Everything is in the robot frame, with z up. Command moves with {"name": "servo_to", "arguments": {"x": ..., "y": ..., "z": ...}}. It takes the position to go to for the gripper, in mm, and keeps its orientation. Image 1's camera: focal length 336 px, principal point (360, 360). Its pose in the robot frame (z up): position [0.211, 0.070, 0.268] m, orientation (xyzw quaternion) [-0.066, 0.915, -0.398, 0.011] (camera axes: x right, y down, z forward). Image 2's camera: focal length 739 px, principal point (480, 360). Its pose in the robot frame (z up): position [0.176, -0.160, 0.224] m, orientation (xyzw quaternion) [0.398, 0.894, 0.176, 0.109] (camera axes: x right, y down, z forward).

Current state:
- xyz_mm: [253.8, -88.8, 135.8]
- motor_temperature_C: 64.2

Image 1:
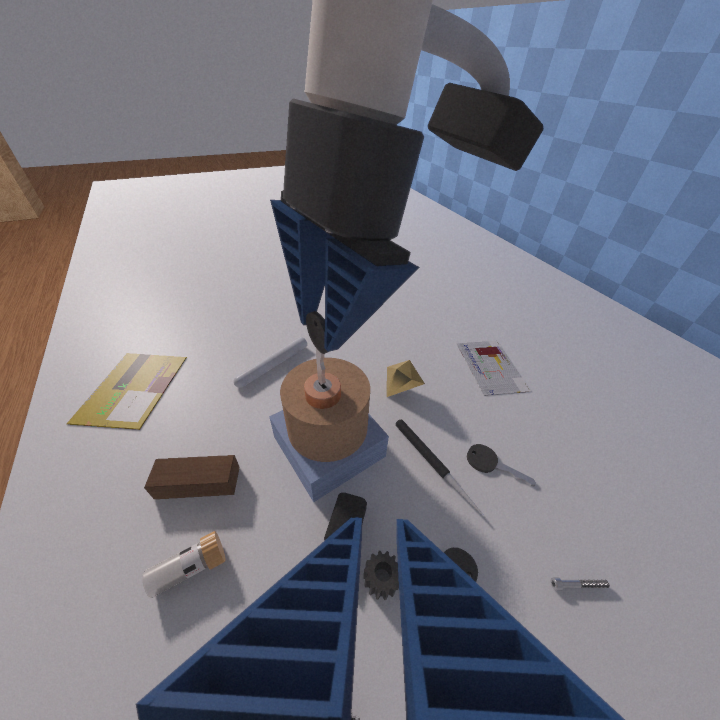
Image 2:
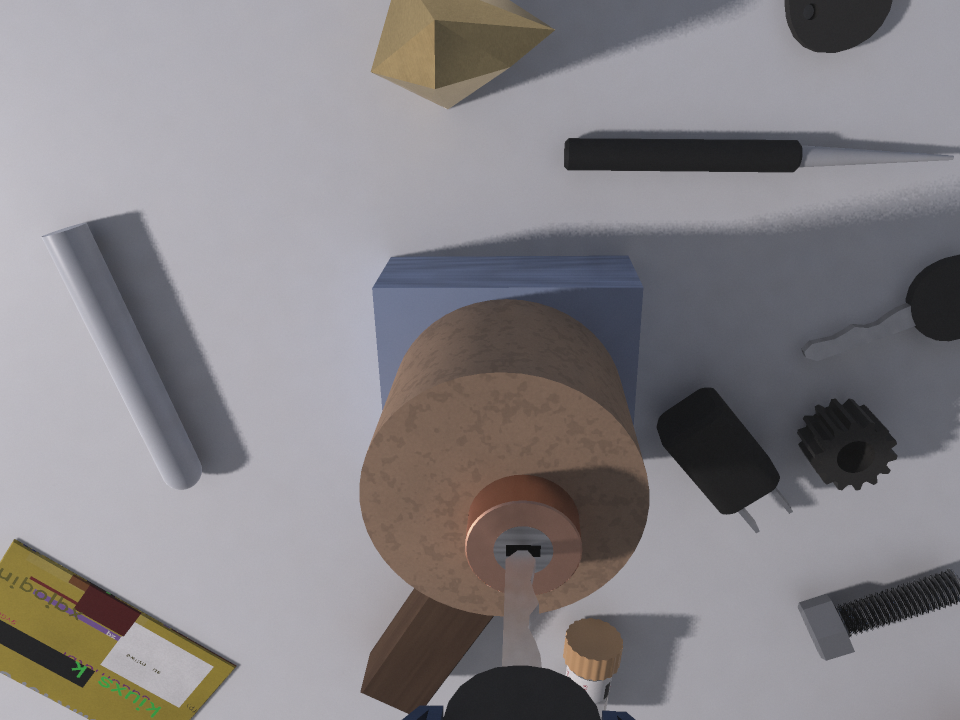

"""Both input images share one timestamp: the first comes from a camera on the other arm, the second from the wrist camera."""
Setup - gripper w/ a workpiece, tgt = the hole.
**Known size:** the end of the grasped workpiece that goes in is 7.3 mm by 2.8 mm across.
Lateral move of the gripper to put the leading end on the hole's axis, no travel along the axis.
{"name": "servo_to", "arguments": {"x": 253.7, "y": -88.7, "z": 135.8}}
